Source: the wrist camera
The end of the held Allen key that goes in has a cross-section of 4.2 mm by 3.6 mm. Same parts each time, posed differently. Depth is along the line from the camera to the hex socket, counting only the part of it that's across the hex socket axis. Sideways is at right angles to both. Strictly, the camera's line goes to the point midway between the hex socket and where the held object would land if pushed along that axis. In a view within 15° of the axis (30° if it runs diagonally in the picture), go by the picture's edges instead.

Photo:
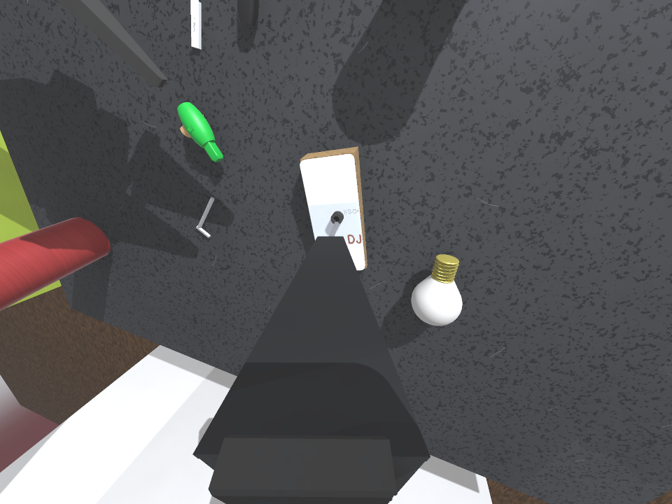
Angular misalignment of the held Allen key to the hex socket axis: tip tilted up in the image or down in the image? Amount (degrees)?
8 deg up
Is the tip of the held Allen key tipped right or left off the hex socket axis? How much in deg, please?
2 deg left

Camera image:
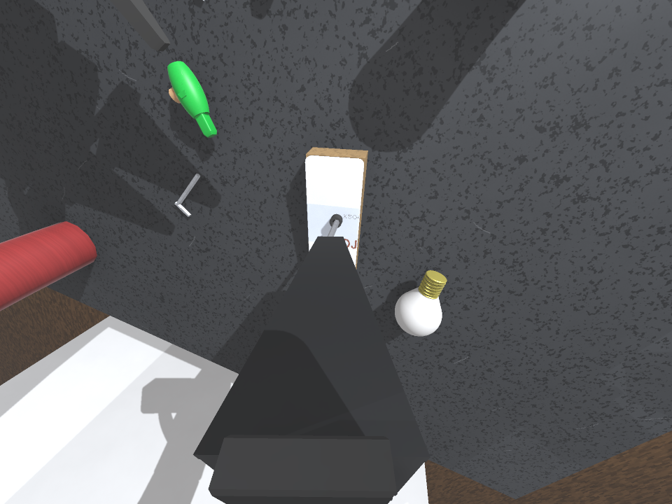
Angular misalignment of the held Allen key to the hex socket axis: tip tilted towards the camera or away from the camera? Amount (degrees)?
5 deg towards

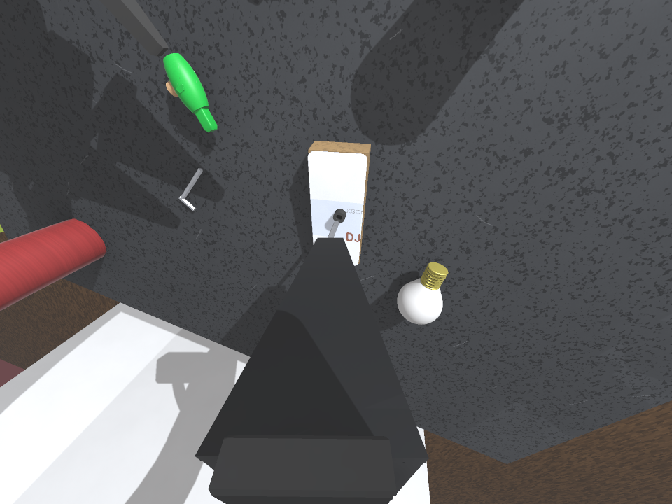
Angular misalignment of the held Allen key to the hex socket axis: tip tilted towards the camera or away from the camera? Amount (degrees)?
0 deg
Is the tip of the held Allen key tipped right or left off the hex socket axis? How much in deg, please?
0 deg

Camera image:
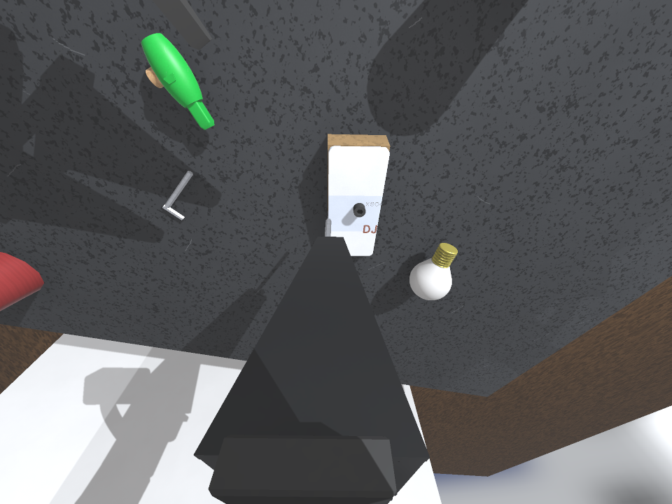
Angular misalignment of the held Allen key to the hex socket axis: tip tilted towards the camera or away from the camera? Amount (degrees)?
3 deg away
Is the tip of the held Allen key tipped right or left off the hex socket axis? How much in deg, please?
2 deg right

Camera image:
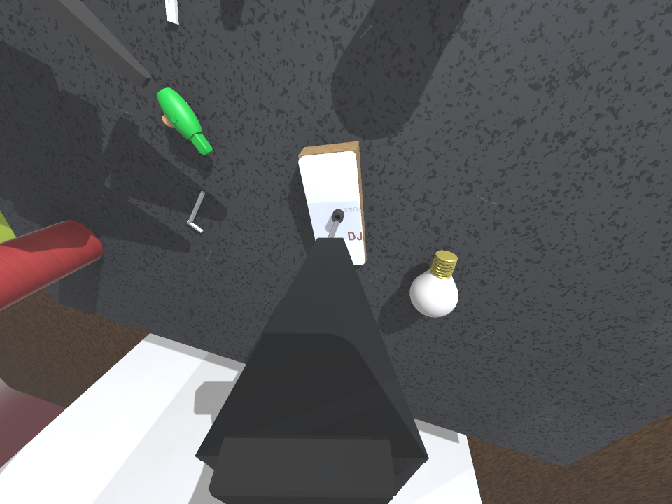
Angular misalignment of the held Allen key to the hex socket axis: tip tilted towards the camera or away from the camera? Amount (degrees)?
2 deg towards
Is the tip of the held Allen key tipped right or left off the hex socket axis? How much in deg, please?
1 deg right

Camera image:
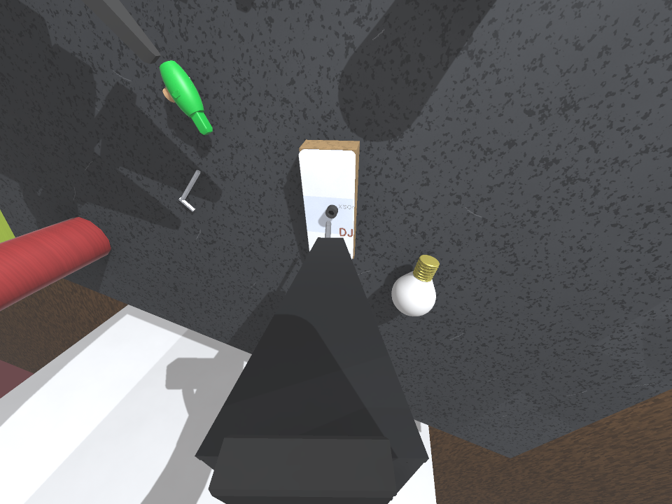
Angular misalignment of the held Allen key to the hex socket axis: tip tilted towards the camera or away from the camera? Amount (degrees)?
5 deg away
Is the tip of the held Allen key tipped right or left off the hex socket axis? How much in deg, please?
11 deg left

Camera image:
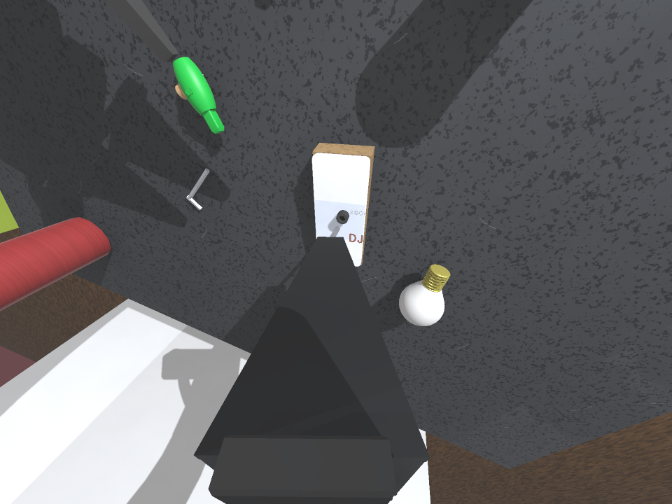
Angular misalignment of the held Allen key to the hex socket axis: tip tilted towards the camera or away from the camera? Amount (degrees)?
7 deg away
